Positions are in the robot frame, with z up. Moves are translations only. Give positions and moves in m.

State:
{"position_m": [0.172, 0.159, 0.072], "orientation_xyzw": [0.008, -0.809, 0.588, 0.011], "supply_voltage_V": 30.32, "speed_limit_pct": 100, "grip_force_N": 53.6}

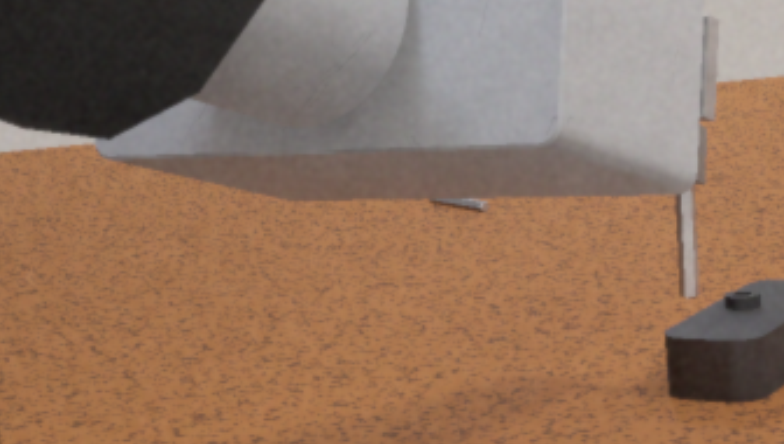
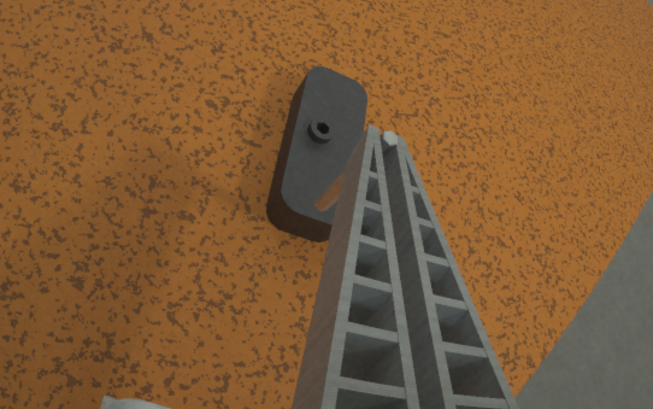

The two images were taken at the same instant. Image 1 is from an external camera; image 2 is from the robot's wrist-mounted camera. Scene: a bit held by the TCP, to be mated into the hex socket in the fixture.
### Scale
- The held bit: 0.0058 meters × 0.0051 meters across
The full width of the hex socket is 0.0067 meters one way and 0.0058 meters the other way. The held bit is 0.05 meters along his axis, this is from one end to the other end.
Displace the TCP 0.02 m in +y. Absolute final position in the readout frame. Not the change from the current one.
[0.172, 0.179, 0.072]
